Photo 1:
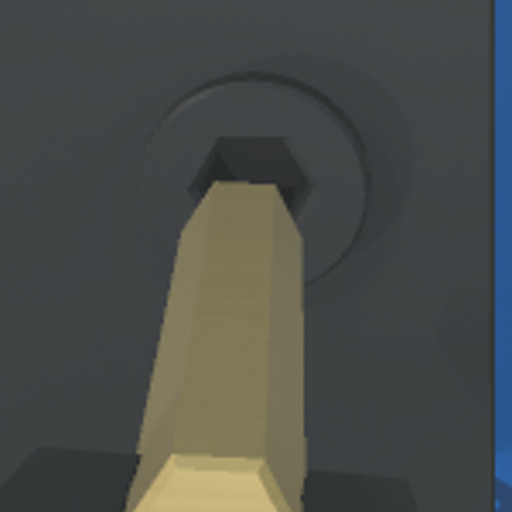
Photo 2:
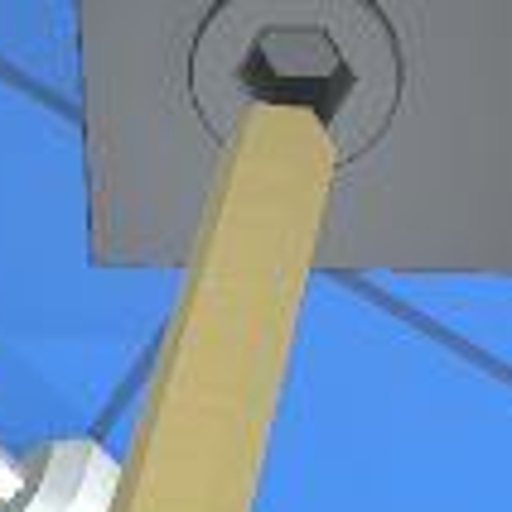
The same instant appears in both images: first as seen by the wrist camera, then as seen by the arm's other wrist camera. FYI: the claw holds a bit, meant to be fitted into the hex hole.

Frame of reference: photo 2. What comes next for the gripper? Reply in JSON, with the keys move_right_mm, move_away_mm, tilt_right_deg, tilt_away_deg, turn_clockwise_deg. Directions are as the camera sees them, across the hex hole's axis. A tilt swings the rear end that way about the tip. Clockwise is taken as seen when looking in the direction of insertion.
{"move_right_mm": -0.2, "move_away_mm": -1.2, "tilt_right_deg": 2, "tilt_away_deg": -12, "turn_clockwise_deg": -4}
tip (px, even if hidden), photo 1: [241, 233]
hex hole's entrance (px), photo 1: [254, 191]
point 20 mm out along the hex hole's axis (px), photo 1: [227, 309]
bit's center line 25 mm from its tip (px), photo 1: [233, 325]
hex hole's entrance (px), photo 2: [294, 78]
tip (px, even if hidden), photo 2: [282, 141]
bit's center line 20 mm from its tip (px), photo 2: [237, 304]
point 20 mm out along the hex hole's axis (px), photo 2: [272, 179]
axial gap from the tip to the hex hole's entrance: 10.3 mm
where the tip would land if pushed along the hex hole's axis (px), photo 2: [293, 91]
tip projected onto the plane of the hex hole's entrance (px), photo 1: [255, 176]
